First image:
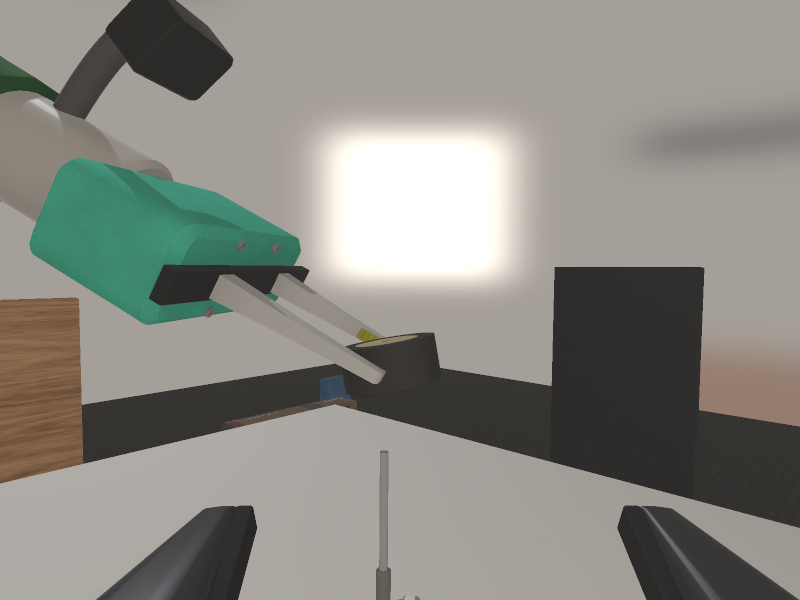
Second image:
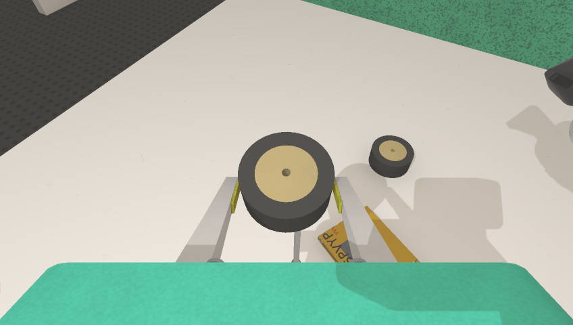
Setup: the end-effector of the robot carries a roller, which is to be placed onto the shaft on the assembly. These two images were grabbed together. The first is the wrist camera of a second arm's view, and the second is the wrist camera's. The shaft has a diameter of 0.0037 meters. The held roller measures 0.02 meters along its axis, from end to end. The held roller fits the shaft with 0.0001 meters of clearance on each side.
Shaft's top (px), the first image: [384, 451]
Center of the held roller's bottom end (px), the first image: [393, 384]
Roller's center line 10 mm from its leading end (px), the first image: [390, 362]
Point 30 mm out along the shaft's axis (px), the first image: [384, 383]
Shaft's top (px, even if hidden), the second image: [297, 223]
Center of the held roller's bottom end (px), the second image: [286, 190]
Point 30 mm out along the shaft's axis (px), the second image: [299, 193]
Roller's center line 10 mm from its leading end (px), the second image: [286, 181]
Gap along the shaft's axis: 28 mm
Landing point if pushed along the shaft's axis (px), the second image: [286, 219]
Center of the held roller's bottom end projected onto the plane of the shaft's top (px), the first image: [393, 447]
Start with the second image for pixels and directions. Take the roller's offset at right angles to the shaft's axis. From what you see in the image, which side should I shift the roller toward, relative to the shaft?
The right
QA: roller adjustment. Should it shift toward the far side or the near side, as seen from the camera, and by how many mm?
Near side, 3 mm
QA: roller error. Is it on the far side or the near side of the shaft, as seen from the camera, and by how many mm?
Far side, 3 mm
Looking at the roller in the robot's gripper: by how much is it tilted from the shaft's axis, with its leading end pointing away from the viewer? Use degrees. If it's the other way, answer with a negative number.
10
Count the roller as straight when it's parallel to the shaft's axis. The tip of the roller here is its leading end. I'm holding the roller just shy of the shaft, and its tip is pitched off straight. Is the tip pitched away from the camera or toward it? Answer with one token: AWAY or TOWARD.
AWAY
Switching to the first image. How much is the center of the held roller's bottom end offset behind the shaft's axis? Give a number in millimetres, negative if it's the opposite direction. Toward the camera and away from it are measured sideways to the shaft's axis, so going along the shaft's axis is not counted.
5
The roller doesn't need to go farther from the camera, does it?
No, it doesn't.
